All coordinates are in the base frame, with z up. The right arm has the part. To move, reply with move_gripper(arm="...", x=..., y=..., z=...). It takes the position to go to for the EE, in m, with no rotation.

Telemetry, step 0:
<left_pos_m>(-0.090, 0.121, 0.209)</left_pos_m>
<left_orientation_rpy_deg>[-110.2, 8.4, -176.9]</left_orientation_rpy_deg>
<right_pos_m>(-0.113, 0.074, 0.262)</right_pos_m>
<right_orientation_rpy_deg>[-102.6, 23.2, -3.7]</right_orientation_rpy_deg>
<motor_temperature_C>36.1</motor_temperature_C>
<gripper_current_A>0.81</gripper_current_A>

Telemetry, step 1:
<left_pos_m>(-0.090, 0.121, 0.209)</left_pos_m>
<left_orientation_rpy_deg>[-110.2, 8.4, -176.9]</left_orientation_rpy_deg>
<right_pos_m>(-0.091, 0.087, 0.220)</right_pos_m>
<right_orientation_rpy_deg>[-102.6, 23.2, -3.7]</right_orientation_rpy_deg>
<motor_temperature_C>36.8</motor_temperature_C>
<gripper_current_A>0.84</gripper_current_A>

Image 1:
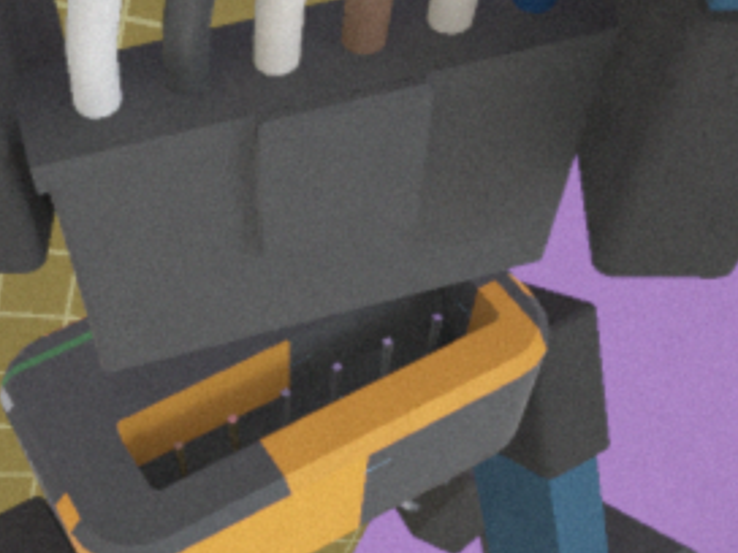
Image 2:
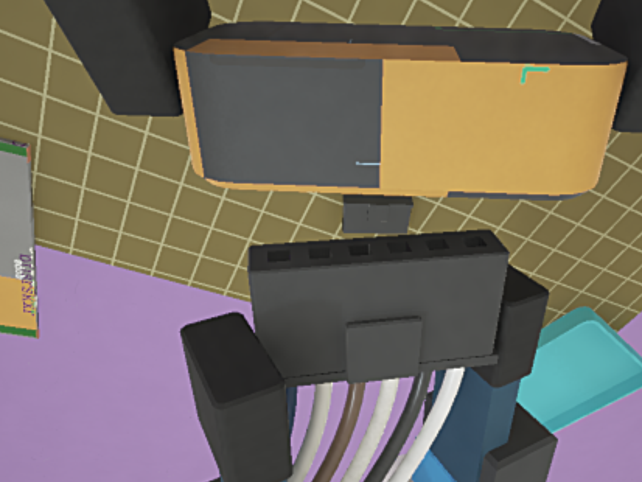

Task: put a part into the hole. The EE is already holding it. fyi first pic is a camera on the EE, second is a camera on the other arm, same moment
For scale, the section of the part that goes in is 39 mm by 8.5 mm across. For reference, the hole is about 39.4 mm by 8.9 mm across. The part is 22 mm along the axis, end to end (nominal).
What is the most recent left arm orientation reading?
[-110.2, 8.4, -176.9]
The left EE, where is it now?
(-0.090, 0.121, 0.209)
